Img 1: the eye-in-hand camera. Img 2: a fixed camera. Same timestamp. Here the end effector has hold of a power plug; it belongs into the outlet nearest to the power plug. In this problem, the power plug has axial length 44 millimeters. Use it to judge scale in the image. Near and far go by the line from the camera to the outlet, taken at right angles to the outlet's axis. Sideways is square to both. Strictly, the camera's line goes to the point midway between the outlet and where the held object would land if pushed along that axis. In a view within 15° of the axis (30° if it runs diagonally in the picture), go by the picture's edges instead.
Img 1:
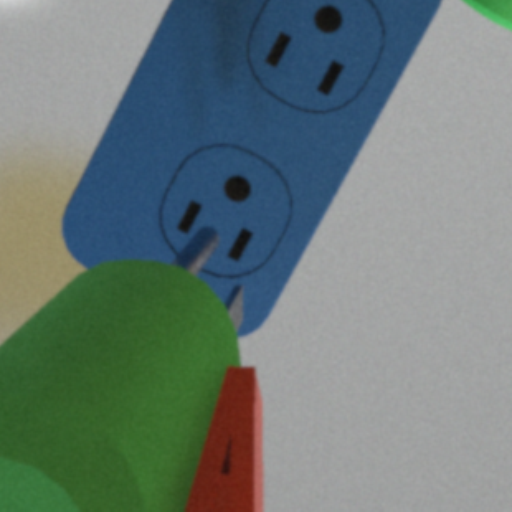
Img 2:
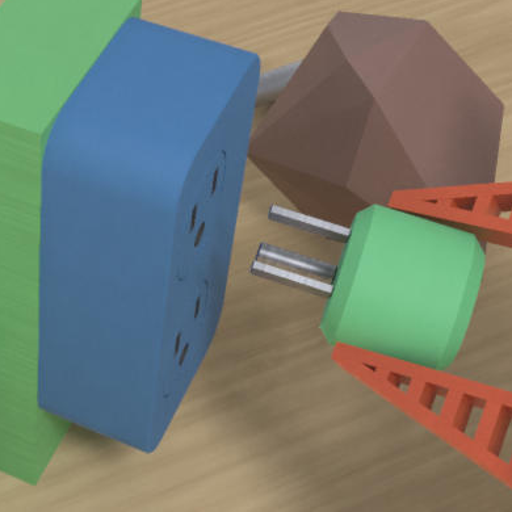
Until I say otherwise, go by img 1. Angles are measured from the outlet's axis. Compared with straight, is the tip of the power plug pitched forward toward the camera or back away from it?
The tip is pitched back away from the camera.
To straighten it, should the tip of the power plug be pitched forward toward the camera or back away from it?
The tip should be pitched forward toward the camera.
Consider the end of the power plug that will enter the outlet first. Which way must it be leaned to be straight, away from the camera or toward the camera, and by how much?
Toward the camera, 4°
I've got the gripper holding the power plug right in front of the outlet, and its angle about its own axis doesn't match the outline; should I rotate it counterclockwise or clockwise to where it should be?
Rotate it 29° clockwise.
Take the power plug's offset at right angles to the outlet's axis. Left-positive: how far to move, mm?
3 mm
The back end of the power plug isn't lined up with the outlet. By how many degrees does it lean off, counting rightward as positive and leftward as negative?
-6°
